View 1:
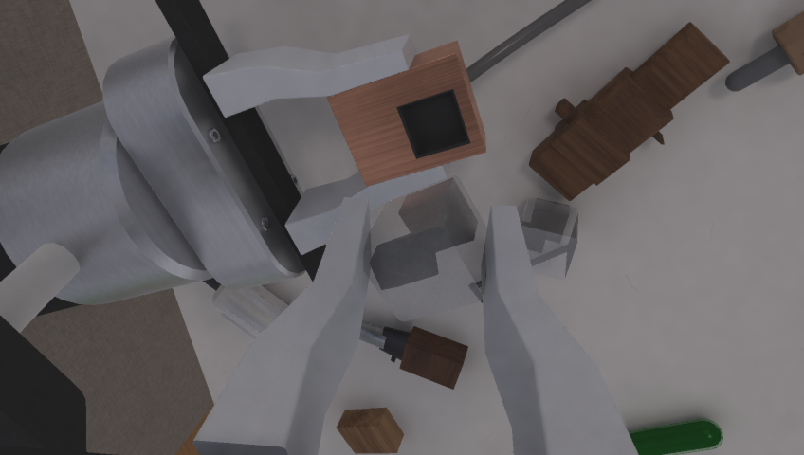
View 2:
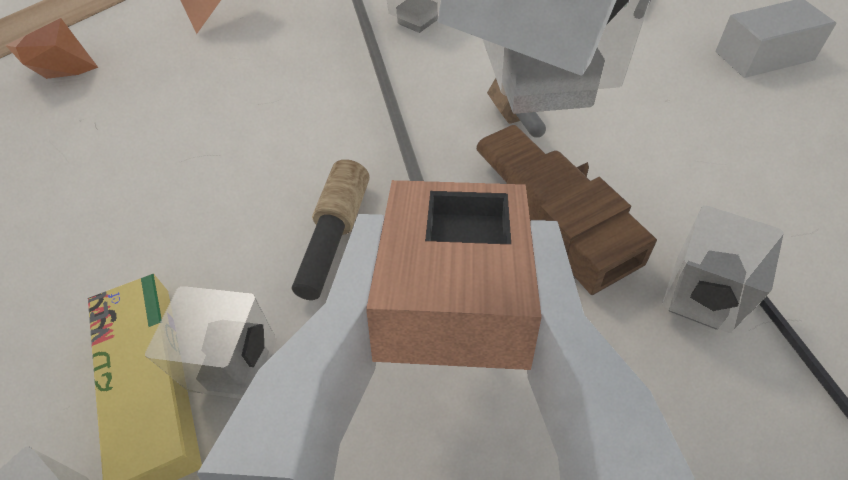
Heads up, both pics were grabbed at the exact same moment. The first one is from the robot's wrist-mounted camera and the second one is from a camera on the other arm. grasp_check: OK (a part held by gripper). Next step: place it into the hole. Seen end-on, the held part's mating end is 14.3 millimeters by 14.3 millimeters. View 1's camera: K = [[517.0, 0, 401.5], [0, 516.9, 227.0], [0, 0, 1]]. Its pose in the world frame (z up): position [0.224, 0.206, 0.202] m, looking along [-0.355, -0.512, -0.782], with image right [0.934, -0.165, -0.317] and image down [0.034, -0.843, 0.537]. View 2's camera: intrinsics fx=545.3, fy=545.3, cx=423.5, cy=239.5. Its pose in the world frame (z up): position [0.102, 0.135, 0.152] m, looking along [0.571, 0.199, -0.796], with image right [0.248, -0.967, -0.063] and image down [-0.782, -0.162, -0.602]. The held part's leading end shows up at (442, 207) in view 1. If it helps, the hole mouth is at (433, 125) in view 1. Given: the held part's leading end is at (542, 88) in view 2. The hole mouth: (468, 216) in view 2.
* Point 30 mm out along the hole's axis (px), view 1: (426, 168)
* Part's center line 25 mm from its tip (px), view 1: (423, 264)
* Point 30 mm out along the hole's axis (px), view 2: (475, 88)
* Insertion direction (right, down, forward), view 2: [0.01, 0.75, 0.66]
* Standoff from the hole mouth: 0.0301 m
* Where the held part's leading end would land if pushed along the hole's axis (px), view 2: (523, 217)
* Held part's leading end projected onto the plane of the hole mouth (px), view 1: (446, 159)

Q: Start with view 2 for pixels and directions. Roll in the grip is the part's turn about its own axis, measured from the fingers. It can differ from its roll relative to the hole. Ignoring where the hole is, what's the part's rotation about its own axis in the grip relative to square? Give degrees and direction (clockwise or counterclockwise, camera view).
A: 31.7° counterclockwise

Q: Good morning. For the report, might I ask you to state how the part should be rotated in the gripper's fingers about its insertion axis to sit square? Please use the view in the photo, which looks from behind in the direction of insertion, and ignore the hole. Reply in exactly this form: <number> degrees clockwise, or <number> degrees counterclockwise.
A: 31.7 degrees clockwise

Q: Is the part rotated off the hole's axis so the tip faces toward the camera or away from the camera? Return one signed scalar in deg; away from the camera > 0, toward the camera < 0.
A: +7.6

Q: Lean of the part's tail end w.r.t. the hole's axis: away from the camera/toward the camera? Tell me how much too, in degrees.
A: Toward, 7.6 deg

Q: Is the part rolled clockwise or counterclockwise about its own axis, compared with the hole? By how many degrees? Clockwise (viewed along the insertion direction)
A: Counterclockwise, 10.0 deg

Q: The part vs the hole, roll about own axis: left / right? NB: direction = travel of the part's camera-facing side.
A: Right
